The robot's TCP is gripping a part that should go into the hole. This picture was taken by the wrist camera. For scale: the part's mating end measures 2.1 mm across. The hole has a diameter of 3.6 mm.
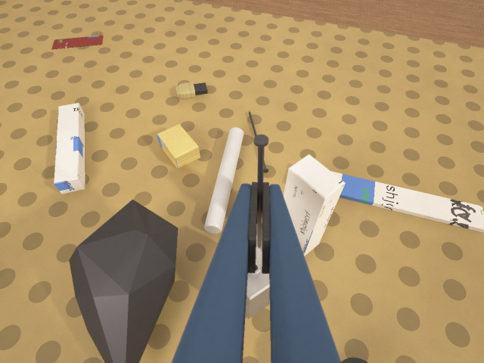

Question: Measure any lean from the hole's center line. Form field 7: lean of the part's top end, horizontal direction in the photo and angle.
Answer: Left, 2°

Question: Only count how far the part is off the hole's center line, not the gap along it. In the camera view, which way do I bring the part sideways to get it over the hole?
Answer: To the left

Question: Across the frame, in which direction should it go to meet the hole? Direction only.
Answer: left

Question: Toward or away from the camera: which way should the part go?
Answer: Toward the camera

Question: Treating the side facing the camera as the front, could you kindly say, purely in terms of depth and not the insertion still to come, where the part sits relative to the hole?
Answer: Behind it
